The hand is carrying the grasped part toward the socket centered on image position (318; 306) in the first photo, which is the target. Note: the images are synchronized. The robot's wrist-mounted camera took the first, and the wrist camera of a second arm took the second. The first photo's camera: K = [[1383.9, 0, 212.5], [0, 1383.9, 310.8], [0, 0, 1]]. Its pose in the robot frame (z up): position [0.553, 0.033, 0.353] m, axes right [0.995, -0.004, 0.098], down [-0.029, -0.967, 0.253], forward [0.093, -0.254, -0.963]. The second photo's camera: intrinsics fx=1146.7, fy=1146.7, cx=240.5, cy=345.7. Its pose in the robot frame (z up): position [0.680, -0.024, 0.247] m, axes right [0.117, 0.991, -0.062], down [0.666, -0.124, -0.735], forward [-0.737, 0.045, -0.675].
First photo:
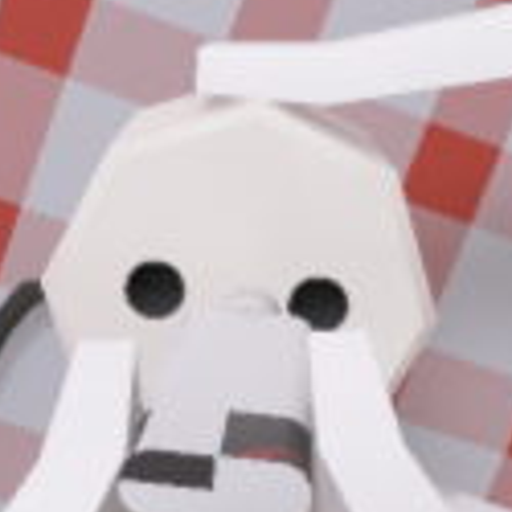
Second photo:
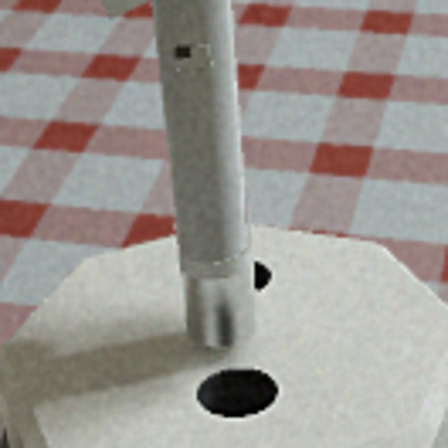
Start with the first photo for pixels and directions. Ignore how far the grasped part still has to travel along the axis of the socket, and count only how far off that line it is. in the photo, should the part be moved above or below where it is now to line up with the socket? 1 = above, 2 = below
1
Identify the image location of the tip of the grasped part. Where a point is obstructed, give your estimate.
(251, 313)
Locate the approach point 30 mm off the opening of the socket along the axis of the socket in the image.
(329, 361)
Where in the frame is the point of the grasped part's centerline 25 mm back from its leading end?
(242, 359)
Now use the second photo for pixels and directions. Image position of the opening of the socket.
(237, 391)
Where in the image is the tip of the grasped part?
(222, 329)
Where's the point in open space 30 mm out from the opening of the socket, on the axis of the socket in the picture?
(218, 149)
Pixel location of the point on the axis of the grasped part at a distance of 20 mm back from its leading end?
(208, 174)
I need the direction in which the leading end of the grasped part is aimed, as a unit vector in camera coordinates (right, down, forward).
[0.07, 0.84, 0.54]
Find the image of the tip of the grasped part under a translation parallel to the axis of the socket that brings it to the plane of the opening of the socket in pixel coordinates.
(223, 342)
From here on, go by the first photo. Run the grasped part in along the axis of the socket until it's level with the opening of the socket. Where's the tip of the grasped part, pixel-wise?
(251, 310)
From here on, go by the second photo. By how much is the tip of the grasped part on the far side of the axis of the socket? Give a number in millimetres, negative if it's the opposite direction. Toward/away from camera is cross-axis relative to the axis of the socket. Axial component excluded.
10
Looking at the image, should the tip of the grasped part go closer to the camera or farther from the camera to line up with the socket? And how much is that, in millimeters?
10 mm closer
